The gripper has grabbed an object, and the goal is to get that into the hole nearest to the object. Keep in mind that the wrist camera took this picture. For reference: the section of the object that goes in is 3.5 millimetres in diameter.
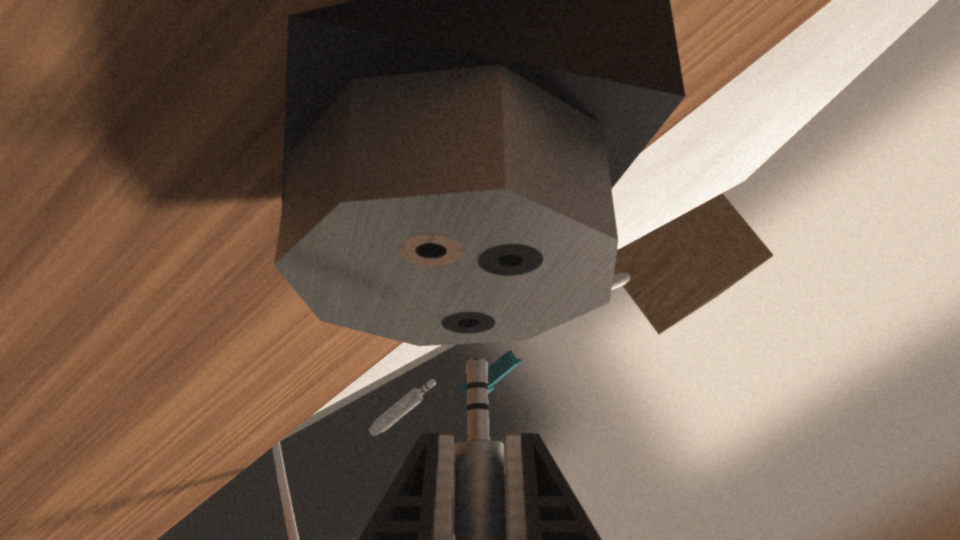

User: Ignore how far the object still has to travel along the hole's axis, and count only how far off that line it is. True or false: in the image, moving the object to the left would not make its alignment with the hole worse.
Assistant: True

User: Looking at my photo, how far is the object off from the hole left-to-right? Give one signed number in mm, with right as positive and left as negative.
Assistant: +1.3 mm

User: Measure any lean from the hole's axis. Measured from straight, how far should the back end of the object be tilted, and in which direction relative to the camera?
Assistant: 4.5°, toward the camera

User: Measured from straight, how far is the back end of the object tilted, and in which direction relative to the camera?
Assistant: 4.5°, away from the camera

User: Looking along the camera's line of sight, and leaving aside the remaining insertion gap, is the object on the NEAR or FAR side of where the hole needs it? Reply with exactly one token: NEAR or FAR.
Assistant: FAR
